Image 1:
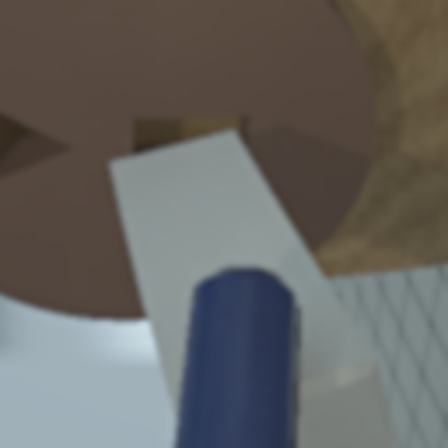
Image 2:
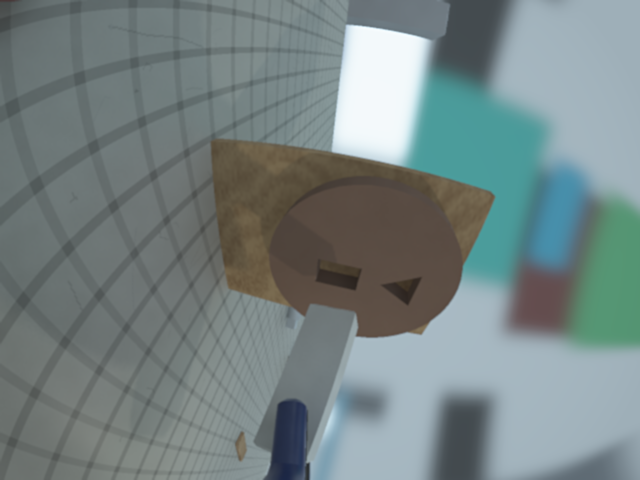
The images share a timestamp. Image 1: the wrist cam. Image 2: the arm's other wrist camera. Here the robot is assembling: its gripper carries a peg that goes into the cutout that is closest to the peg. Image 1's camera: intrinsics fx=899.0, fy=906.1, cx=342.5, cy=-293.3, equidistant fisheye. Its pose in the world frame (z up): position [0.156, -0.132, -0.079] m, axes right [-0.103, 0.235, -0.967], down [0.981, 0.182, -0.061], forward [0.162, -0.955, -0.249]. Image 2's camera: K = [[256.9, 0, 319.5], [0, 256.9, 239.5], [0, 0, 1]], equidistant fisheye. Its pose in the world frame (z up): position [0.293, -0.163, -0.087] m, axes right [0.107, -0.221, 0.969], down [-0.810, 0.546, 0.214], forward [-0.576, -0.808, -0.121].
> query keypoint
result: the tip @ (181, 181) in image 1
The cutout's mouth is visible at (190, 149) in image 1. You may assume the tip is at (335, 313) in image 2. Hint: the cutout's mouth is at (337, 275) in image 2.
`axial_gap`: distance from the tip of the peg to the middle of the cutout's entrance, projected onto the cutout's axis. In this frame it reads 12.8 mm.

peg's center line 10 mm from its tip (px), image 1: (197, 220)
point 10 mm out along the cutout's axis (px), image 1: (198, 198)
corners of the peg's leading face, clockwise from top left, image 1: (119, 164), (226, 136), (242, 196), (138, 225)
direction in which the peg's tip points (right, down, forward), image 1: [-0.33, 0.06, 0.94]
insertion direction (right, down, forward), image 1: [-0.23, -0.18, 0.95]
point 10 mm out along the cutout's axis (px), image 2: (332, 295)
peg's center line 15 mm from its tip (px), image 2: (321, 355)
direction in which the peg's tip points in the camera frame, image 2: [0.32, -0.71, 0.63]
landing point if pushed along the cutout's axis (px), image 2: (341, 287)
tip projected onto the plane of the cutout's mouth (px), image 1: (173, 118)
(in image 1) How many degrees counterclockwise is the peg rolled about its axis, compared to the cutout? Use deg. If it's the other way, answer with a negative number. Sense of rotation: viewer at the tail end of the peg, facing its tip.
13.6
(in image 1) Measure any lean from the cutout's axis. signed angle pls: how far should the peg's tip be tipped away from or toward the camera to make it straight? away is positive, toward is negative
-13.5°
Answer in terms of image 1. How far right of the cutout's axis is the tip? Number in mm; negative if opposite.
-1.7
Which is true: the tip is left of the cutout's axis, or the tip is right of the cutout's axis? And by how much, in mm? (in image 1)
1.7 mm left
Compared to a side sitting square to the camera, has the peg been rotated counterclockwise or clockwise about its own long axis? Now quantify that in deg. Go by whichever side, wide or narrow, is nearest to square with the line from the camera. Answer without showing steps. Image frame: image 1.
4.4° clockwise
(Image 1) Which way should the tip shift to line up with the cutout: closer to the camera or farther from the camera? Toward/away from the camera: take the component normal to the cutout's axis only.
farther
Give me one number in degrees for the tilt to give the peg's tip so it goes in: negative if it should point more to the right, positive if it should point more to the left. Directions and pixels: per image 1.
-6.3°
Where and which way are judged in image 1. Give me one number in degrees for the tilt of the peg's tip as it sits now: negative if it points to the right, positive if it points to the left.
+6.3°
